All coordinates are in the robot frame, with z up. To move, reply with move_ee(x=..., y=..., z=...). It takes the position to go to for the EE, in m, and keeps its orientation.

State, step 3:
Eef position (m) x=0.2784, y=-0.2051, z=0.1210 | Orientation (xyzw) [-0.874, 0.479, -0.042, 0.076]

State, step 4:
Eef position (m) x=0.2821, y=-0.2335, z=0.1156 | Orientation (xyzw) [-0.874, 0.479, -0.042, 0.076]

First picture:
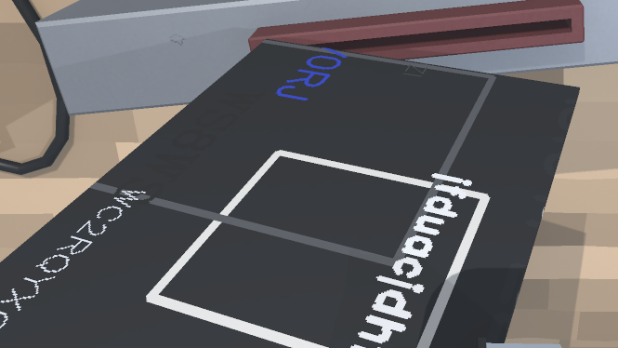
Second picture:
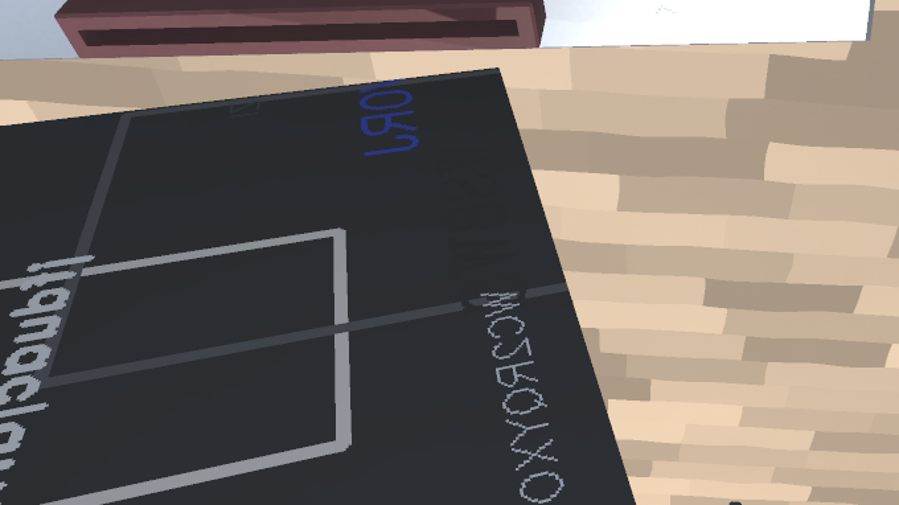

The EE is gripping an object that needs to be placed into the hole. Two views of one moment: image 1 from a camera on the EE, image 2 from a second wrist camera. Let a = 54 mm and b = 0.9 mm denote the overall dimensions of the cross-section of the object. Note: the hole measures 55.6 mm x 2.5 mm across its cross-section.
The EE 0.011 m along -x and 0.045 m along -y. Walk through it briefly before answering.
Now at x=0.2821, y=-0.2335, z=0.1156
Move by x=-0.0110, y=-0.0450, z=0.0000
x: 0.2821 - 0.0110 = 0.2711
y: -0.2335 - 0.0450 = -0.2785
z: 0.1156 + 0.0000 = 0.1156
So: move_ee(x=0.2711, y=-0.2785, z=0.1156)

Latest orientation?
[-0.874, 0.479, -0.042, 0.076]
